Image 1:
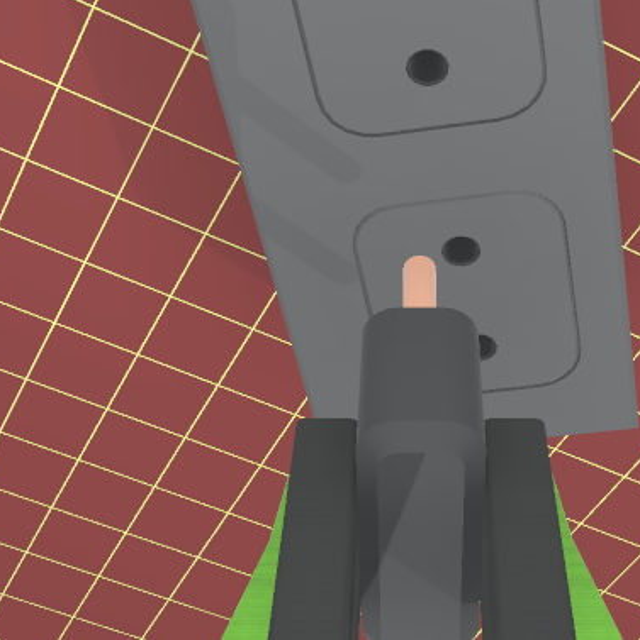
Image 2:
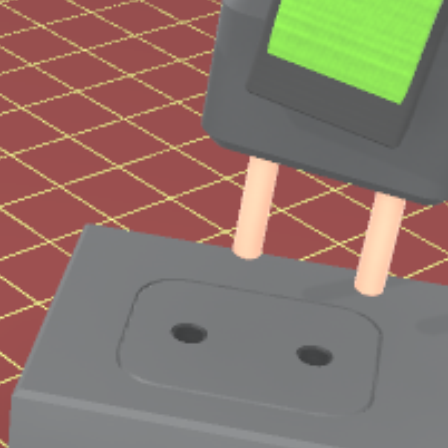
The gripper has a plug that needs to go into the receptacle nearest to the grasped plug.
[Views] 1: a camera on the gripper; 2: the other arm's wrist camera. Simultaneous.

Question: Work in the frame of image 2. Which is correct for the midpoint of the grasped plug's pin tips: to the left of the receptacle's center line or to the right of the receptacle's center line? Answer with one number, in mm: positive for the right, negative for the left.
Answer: 6.3
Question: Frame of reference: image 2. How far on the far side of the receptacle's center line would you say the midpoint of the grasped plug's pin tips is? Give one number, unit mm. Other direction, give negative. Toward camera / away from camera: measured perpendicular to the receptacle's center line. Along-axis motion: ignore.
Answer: 6.3
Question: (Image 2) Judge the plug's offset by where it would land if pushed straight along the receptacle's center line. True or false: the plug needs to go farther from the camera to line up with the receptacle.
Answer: False
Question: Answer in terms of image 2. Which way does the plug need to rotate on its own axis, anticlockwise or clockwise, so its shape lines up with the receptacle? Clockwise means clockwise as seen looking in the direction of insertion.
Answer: anticlockwise
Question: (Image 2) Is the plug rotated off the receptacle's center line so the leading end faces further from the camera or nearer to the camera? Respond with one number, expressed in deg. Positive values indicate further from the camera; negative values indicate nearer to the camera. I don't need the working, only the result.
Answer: 1
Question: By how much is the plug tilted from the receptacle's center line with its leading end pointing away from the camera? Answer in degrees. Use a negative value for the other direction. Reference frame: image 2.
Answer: 1
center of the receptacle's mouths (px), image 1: (470, 300)
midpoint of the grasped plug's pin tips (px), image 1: (419, 320)
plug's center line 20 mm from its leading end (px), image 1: (419, 420)
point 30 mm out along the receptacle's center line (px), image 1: (474, 451)
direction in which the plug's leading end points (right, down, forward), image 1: [0.00, -0.54, 0.84]
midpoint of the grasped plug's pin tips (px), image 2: (306, 271)
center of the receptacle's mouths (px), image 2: (251, 344)
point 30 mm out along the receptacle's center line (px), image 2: (280, 166)
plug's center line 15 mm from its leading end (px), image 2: (326, 184)
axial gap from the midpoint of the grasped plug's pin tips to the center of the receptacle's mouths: 10.2 mm
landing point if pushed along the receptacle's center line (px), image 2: (296, 328)
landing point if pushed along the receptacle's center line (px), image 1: (420, 274)
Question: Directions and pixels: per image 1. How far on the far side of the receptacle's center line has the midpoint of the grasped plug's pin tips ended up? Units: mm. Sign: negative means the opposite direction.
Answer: -5.1
